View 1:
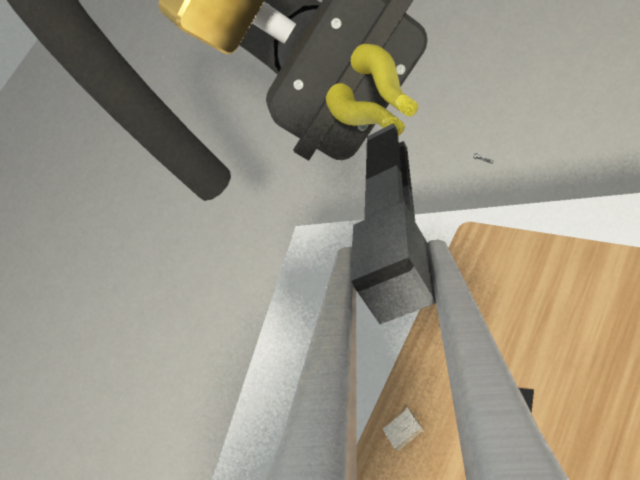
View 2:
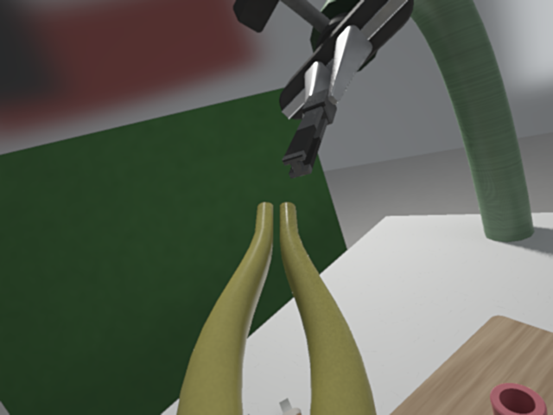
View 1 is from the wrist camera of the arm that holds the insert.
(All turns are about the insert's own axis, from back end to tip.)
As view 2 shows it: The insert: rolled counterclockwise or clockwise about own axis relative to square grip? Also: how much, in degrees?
Clockwise, 23°

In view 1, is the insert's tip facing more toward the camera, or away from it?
Away

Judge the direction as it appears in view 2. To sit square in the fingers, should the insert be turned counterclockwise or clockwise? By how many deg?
Counterclockwise, 23°
